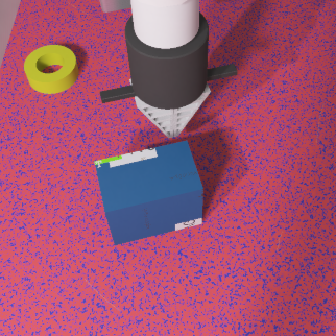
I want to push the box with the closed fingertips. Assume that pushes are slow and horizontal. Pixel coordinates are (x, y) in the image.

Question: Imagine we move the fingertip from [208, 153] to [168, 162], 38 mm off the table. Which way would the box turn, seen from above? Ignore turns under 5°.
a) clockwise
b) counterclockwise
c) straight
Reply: b
